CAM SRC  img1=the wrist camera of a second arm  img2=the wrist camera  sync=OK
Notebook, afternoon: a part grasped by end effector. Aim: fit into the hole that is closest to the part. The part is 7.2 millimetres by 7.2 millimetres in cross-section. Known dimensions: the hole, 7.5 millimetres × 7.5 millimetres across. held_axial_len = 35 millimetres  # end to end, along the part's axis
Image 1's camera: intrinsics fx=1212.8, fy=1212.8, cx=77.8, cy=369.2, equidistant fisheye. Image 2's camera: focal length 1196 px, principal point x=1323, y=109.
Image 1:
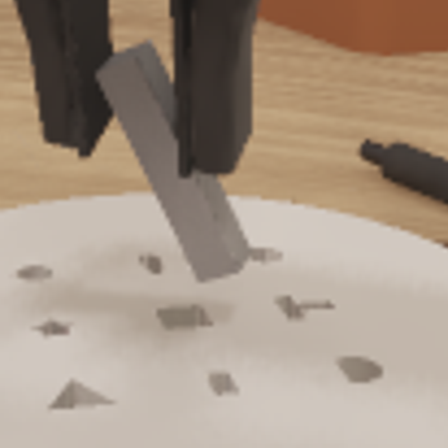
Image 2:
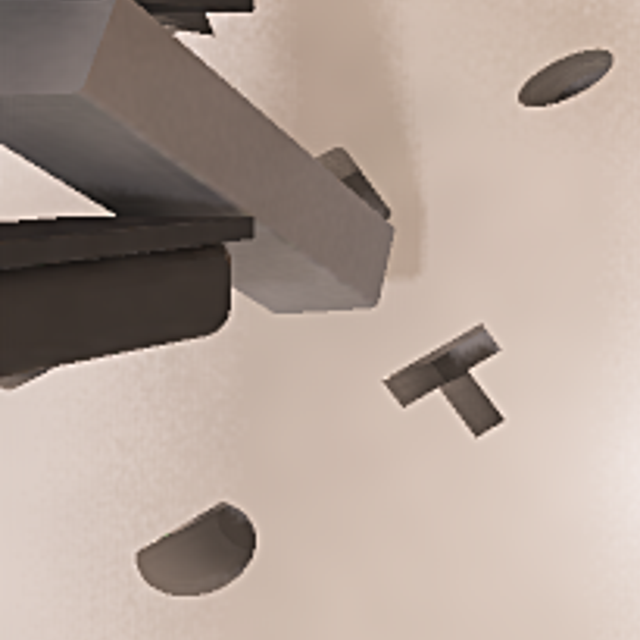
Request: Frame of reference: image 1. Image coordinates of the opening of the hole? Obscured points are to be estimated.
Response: x=183, y=317
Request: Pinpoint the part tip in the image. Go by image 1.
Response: x=225, y=265
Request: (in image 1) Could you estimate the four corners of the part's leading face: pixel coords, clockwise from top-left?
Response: x=210, y=259, x=252, y=248, x=240, y=272, x=197, y=283
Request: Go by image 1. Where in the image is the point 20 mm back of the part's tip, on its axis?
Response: x=168, y=148
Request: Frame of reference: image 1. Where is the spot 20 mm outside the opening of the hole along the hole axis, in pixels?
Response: x=186, y=190
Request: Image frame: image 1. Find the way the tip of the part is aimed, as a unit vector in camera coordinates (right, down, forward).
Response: [0.44, 0.80, 0.40]
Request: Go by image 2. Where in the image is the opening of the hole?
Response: x=322, y=204
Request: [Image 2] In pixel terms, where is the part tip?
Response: x=334, y=268
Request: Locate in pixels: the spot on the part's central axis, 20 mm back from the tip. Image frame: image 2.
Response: x=185, y=158
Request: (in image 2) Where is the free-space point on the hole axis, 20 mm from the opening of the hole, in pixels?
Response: x=214, y=202
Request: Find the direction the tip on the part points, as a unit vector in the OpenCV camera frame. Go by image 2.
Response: [-0.21, 0.48, 0.85]
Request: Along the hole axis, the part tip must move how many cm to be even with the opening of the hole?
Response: 0.78 cm
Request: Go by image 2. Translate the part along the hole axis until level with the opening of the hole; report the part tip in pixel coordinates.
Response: x=368, y=264
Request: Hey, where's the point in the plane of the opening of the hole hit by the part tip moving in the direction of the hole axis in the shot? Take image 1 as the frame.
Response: x=223, y=313
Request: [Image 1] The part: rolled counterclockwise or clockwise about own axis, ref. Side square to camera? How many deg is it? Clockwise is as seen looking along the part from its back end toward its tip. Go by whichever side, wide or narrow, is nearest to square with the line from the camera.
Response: Can't tell exactly from this view: probably between 39 deg clockwise and 2 deg counterclockwise. A closer look or another angle would help.
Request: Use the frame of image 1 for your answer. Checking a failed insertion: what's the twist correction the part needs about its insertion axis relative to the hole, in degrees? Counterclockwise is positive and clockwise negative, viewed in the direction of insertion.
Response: 33°
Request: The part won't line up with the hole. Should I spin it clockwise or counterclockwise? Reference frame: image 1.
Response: Spin it 33° counterclockwise.
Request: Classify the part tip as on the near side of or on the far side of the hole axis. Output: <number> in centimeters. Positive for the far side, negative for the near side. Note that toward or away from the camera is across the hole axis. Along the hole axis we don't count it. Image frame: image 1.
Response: 0.17
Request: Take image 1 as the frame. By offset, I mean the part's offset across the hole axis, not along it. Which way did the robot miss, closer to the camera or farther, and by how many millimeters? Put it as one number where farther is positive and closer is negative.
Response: +1.7 mm
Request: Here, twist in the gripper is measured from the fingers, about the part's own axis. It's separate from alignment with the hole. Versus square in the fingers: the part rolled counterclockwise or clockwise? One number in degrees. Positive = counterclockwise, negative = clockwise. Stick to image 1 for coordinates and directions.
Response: 2
